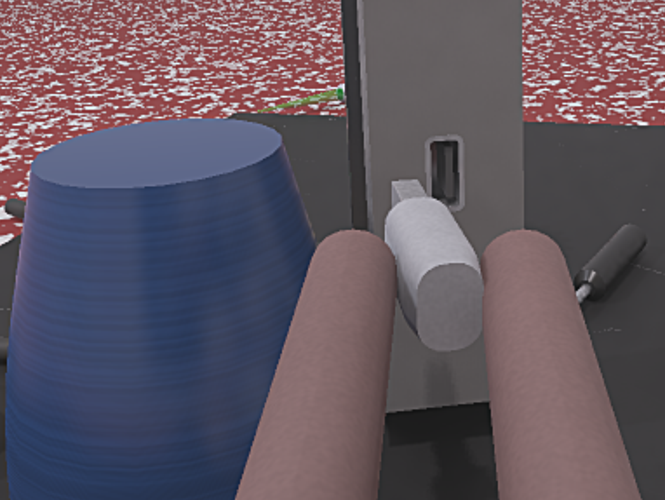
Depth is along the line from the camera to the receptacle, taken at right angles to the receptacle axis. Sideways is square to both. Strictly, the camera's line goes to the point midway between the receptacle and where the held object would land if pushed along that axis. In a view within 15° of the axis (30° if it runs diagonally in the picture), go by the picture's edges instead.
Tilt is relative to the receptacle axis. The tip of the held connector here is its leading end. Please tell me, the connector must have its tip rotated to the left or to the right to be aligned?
To the right.
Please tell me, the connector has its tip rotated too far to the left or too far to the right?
Too far to the left.
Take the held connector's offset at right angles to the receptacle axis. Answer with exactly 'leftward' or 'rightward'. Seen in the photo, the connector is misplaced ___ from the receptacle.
leftward
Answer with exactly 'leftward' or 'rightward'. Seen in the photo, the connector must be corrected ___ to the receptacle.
rightward
